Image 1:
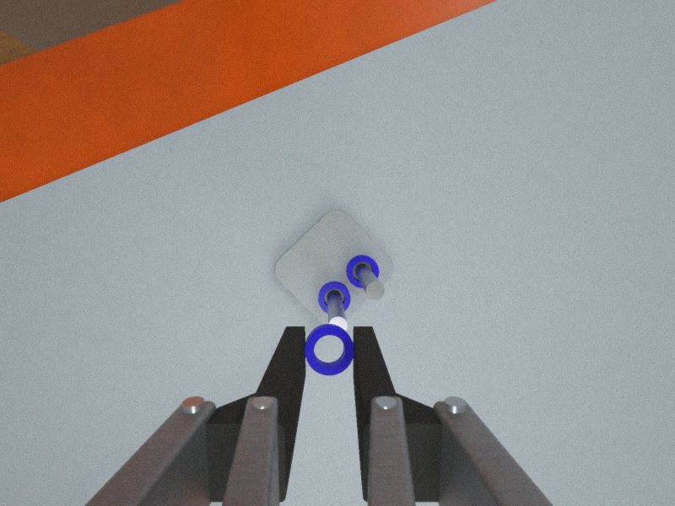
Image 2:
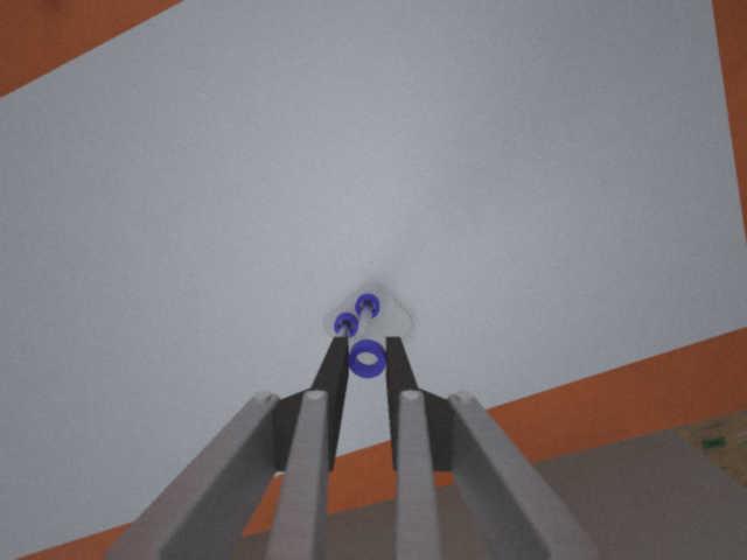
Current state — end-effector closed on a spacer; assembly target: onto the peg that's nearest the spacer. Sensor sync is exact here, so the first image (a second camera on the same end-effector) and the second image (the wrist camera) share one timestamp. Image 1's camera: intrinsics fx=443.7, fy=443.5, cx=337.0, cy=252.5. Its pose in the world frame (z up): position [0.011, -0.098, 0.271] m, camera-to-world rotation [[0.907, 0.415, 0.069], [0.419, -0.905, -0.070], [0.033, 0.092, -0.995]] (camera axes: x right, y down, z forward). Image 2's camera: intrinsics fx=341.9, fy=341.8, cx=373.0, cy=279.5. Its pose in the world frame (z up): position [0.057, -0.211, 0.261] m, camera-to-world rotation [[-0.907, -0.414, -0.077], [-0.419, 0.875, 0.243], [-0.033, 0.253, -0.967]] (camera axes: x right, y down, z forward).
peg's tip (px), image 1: (338, 326)
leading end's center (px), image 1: (328, 347)
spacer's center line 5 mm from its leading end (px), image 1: (329, 350)
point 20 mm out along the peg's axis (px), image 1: (339, 340)
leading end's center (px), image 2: (368, 354)
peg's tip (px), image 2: (362, 342)
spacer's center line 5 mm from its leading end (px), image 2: (366, 360)
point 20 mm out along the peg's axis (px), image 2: (359, 361)
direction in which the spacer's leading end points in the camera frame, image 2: [0.08, -0.36, 0.93]
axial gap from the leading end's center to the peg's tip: 19 mm
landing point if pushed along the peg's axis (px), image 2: (369, 337)
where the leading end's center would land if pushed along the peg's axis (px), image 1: (327, 333)
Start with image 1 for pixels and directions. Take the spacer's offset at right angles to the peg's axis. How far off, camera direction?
2 mm too far from the camera.
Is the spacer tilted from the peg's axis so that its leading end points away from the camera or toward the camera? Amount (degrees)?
away, 6°
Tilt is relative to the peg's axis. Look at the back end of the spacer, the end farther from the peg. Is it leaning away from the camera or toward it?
Toward it
